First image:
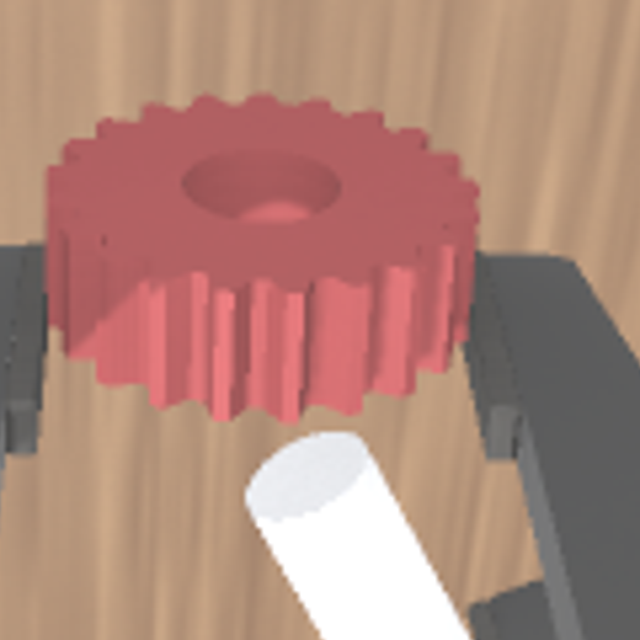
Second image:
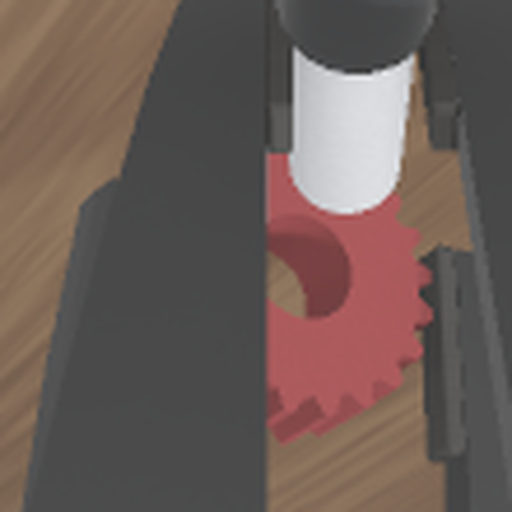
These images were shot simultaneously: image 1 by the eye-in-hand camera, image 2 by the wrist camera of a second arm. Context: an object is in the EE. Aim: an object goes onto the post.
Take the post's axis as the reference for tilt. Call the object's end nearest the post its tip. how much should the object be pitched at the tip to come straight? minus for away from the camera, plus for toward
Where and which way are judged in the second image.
+2°
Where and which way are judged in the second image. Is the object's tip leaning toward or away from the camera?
It's leaning away from the camera.
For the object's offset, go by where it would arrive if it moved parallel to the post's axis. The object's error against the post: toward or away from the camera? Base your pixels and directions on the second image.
Toward
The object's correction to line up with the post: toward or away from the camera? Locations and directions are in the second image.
Away
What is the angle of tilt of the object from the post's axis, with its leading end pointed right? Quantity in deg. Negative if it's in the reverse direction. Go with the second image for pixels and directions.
27
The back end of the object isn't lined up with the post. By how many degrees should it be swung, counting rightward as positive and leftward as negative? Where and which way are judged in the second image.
+27°
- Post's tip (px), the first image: (306, 475)
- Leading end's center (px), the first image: (256, 306)
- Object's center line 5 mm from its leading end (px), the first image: (259, 240)
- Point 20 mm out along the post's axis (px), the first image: (182, 254)
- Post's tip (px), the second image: (344, 162)
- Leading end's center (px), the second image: (303, 265)
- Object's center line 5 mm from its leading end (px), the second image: (278, 284)
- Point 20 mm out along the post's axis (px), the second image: (338, 254)
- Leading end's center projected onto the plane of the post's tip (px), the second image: (305, 193)
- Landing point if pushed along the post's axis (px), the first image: (352, 481)
